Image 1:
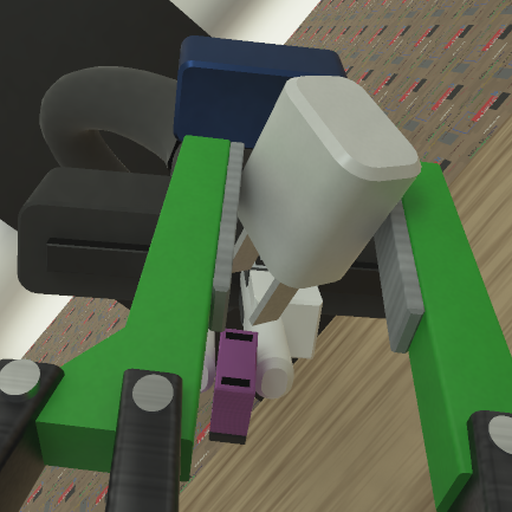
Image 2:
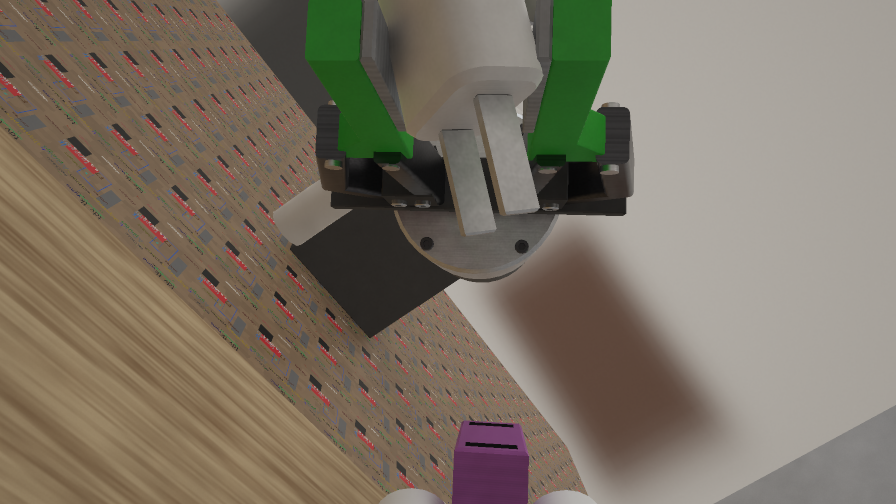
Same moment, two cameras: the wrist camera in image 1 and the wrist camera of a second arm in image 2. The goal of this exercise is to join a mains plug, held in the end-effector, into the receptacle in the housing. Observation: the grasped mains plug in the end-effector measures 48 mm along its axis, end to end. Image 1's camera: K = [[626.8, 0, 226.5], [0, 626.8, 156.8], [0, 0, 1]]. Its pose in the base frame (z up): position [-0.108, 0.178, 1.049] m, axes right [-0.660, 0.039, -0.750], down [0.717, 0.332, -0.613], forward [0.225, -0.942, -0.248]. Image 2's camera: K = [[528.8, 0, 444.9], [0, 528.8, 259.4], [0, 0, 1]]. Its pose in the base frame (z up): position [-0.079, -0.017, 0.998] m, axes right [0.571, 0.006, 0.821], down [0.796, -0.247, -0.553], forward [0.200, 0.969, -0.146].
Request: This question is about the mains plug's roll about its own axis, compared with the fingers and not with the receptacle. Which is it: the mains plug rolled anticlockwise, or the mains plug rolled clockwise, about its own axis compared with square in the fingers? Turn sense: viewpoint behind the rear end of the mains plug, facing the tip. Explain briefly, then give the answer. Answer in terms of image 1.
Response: Across its tip, its midline runs from [234, 267] to [264, 323]
Square in the fingers, that would run from [250, 268] to [246, 323]
So it's rolled about 31° anticlockwise
Answer: anticlockwise
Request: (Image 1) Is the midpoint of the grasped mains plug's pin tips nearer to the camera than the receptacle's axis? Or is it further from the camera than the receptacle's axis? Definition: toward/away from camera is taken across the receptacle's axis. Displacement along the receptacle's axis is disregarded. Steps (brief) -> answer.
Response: Image 1: tip at [248, 294], receptacle at [237, 358]
Image 2: tip at [498, 224], receptacle at [491, 434]
Let g be the gap along the axis, d the offset away from image 1's camera, and s the offset to the right in image 1
s ≈ 0.3 mm
In image 1 it looks 12.8 mm out along the axis: 0.56 g + 0.83 d = 12.8
In image 2 it looks 31.8 mm out along the axis: 0.97 g - 0.22 d + 0.01 s = 31.8
Solving: g = 31.5 mm, d = -5.8 mm
Answer: nearer
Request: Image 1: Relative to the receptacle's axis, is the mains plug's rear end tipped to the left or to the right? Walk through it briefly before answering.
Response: Tip at [248, 294]
30 mm back along its center line: [308, 196]
If it were straight, that would be at [266, 185]
The difference has a component of 43.7 px to the right
At about 5.69 px/mm, that's 43.7 / 5.69 = 7.7 mm
Its rear end leans asin(7.7 / 30) = 15° that way, so its tip points to the left
Answer: right
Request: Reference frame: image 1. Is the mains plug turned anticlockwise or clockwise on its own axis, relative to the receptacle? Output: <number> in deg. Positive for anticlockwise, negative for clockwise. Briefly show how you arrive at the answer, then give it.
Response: Across its tip, its midline runs from [234, 267] to [264, 323]
Matched to the receptacle, that would run from [250, 268] to [246, 323]
So it's rolled about 31° anticlockwise
Answer: 31
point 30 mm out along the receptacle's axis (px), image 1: [250, 277]
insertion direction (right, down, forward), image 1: [-0.08, 0.78, 0.62]
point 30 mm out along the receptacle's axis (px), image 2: [498, 227]
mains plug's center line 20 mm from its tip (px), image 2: [471, 107]
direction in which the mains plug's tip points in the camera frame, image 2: [0.21, 0.97, -0.12]
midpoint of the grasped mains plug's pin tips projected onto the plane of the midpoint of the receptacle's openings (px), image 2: [492, 425]
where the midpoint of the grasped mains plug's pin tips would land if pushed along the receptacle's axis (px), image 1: [235, 379]
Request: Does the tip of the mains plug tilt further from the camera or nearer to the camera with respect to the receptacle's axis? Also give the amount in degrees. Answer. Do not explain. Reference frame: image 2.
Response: 1° nearer
